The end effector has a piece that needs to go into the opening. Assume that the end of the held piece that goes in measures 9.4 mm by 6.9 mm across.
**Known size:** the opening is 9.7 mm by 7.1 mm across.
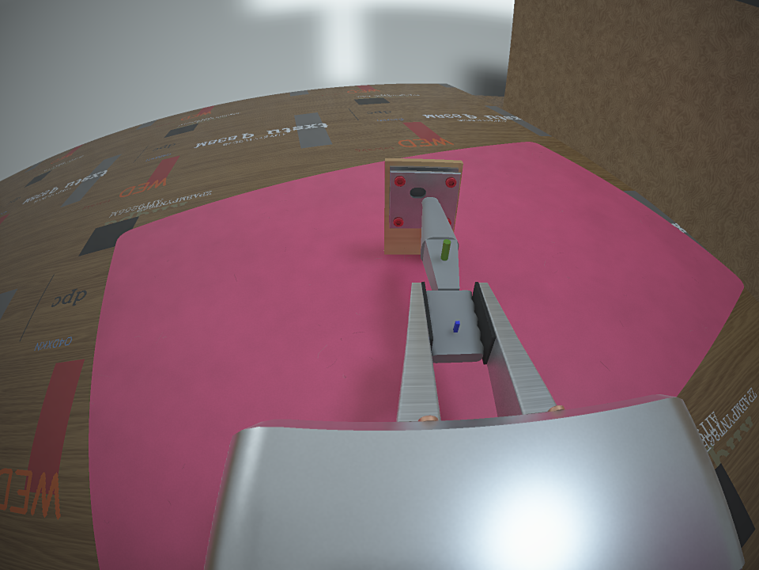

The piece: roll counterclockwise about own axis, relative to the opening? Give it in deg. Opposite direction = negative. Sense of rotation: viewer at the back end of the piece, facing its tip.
0
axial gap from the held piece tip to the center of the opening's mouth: 11 mm

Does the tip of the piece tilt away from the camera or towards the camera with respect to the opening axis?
towards
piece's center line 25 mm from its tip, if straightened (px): (435, 225)

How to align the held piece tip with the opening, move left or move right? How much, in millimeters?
6 mm left

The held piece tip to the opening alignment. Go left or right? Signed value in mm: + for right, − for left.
-6
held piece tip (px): (430, 202)
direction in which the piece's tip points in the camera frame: [0.00, -0.74, 0.68]

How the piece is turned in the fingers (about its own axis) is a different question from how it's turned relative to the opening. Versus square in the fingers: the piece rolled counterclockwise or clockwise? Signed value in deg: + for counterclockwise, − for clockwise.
0

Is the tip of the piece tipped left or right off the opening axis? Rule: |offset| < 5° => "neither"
neither

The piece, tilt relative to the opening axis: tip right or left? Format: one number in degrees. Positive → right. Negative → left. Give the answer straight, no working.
1

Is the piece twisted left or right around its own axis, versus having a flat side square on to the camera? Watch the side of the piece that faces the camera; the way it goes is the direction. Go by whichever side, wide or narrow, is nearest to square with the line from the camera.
right

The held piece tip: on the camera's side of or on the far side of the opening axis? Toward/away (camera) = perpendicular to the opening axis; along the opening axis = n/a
far side

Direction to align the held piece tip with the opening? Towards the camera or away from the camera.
towards
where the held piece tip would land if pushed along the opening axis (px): (427, 193)
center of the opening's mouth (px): (417, 193)
